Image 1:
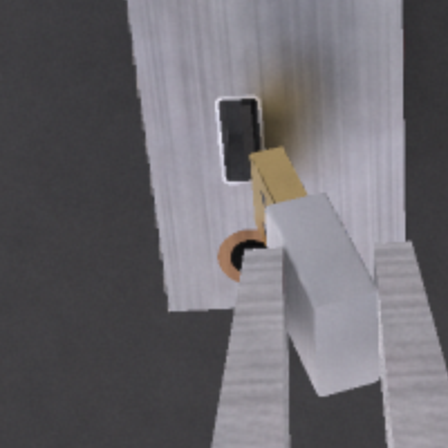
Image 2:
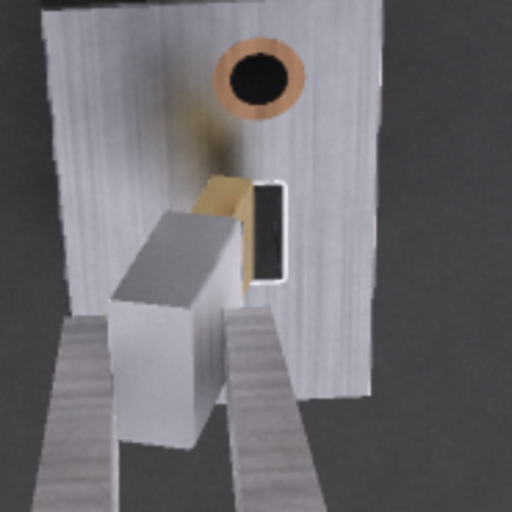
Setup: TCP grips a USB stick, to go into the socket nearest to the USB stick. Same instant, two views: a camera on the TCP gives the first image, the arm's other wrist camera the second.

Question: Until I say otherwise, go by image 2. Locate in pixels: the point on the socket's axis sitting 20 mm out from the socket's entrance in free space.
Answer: (275, 342)

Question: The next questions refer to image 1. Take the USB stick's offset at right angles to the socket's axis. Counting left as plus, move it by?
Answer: 3.7 mm

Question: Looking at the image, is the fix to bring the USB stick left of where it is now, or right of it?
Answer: The fix is to bring it left.

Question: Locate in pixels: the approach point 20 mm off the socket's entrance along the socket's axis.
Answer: (238, 226)

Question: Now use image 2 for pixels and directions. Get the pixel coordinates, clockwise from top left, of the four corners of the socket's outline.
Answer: (236, 185), (283, 183), (284, 279), (238, 281)

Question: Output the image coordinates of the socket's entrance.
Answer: (261, 233)

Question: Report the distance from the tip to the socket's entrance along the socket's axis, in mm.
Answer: 4.8

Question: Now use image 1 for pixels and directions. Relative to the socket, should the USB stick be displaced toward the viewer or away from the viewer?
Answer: Toward the viewer

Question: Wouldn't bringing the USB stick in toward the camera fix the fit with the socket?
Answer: Yes

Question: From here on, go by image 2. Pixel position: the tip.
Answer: (232, 227)

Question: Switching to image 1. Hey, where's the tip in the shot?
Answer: (268, 185)

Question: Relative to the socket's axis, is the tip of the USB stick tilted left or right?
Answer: Left

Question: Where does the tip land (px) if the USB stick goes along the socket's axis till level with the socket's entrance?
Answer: (268, 165)

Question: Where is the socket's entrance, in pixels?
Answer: (241, 140)

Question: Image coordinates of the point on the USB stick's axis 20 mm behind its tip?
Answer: (317, 283)

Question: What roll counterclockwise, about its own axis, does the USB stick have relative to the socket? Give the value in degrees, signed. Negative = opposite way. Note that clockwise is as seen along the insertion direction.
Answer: 0

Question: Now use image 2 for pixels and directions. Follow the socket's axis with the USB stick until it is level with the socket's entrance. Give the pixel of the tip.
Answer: (230, 203)

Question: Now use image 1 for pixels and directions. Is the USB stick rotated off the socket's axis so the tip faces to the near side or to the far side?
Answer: Near side

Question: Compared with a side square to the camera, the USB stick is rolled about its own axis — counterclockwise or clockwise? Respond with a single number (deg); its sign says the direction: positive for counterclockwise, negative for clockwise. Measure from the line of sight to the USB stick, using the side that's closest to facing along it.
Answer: -17
